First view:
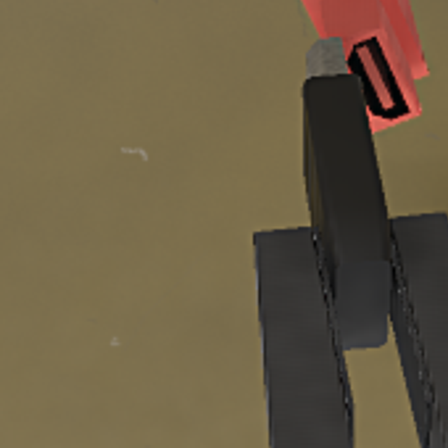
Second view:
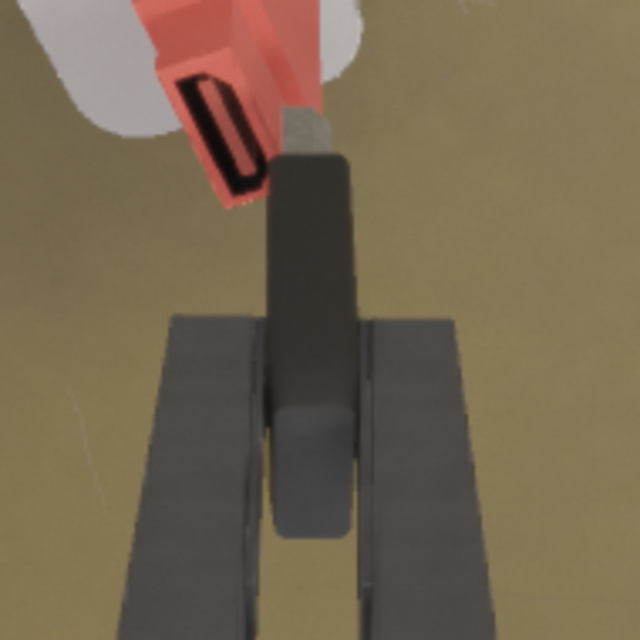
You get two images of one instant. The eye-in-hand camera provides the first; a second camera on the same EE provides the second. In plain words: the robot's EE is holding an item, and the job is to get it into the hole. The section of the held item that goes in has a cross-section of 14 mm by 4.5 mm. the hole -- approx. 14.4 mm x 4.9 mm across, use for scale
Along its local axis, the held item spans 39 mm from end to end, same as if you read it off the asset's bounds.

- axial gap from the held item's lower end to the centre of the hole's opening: 2 mm
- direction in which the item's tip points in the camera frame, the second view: [-0.03, -0.65, 0.76]
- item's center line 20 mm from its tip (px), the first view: [341, 186]

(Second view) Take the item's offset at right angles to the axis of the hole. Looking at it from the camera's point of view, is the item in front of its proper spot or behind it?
behind

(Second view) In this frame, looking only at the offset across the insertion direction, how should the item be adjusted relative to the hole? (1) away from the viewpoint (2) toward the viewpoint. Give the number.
2

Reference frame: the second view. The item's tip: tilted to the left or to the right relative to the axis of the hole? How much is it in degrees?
0 degrees
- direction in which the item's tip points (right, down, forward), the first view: [-0.05, -0.76, 0.65]
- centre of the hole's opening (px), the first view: [376, 82]

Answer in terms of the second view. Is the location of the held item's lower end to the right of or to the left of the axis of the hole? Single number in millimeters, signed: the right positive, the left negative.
7

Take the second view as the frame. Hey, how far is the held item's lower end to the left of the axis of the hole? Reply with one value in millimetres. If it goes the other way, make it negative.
-7
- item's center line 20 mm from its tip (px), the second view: [309, 308]
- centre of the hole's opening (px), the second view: [227, 133]
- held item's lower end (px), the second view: [306, 167]
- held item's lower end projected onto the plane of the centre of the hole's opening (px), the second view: [306, 155]
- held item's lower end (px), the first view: [322, 80]

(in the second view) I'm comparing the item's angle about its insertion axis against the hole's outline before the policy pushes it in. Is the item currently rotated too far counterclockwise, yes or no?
No.

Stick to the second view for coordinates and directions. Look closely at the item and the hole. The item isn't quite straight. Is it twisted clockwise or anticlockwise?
clockwise
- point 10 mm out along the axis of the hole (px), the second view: [224, 200]
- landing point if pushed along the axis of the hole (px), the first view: [321, 72]
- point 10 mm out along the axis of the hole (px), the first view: [387, 132]
